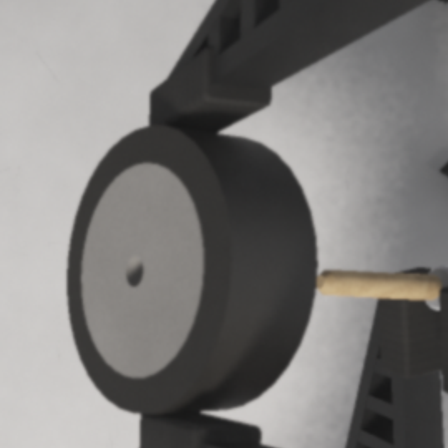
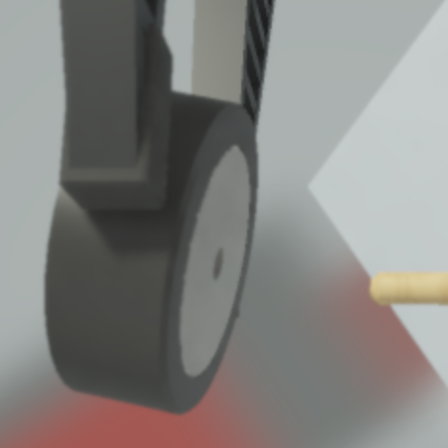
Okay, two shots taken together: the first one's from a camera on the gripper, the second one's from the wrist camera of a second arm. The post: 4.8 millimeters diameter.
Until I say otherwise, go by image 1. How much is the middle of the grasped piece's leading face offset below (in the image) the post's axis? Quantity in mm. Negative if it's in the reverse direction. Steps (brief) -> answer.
Leading end at [214, 275], post at [320, 282]
Gap along the axis ≈ 23.1 mm
Pushed straight on, it lands at [332, 281]
Its miss has a component of 1.5 px toward the top of the picture
Scale that way ≈ 5.49 px/mm
Offset = 1.5 / 5.49 = 0.3 mm
=> -0.3
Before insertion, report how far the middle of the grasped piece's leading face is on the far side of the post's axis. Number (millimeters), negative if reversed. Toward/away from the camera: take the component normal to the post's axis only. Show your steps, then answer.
Image 1: leading end at [214, 275], post at [320, 282]
Image 2: leading end at [218, 264], post at [371, 288]
Let g be the gap along the axis, d the offset away from image 1's camera, and s the offset downward in image 1
s ≈ -0.3 mm
In image 1 it looks 16.9 mm out along the axis: 0.82 g + 0.57 d = 16.9
In image 2 it looks -3.5 mm across the axis (down is positive): 0.98 d - 0.19 s = -3.5
Solving: g = 23.1 mm, d = -3.6 mm
=> -3.6
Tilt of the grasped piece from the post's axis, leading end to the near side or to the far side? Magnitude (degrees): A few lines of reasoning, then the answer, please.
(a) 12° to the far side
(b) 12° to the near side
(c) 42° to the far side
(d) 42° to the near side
Leading end at [214, 275]
10 mm back along its center line: [167, 273]
If it were straight, that would be at [161, 272]
The difference has a component of 5.0 px to the near side
At about 2.46 px/mm, that's 5.0 / 2.46 = 2.0 mm
Its tail end leans asin(2.0 / 10) = 12° that way, so its leading end points to the far side
=> a
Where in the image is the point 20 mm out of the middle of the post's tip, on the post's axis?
[221, 277]
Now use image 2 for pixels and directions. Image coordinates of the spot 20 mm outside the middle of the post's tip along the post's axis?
[237, 287]
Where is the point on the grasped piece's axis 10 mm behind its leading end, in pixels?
[155, 251]
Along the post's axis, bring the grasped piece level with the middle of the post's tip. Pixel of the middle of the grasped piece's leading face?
[371, 265]
